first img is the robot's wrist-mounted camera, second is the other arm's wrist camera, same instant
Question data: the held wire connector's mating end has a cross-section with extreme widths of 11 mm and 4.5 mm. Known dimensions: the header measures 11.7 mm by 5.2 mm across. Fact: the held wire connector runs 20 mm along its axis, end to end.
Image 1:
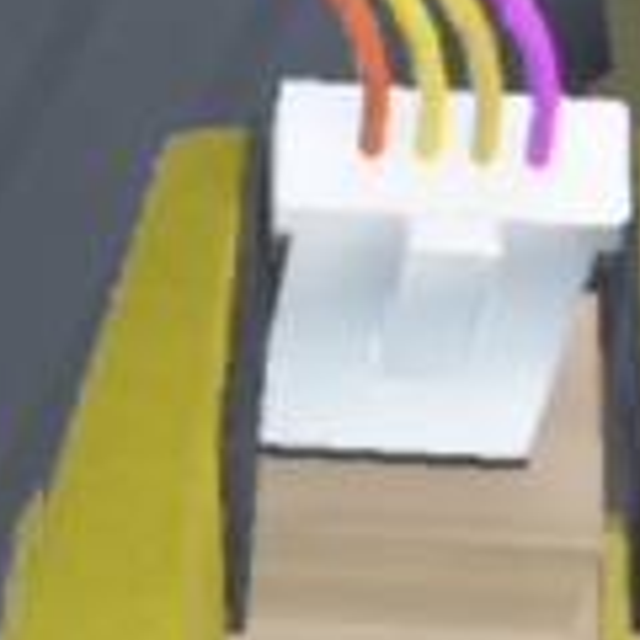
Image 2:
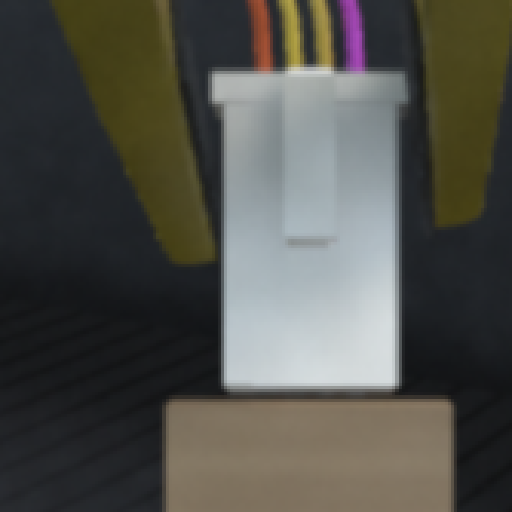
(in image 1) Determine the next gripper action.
It's lined up and straight, so guide it straight in.
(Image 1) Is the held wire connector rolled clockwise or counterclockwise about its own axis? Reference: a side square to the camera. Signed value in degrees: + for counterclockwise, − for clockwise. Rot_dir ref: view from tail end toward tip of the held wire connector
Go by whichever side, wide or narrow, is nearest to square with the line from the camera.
14
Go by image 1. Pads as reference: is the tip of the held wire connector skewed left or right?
Left
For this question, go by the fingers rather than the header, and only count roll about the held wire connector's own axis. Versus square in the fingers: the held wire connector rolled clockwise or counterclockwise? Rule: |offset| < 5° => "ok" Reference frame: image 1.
ok
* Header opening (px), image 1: (383, 403)
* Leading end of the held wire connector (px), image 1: (386, 401)
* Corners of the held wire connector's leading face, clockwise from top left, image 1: (250, 342), (521, 357), (523, 460), (247, 445)
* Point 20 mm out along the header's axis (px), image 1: (449, 162)
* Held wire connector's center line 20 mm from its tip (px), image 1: (453, 157)
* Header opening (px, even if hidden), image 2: (310, 404)
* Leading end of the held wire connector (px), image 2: (310, 392)
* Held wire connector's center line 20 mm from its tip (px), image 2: (310, 84)
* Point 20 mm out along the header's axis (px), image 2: (310, 96)
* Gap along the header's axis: 0.7 mm
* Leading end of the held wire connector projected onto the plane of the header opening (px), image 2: (310, 404)
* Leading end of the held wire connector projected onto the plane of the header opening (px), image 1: (384, 409)
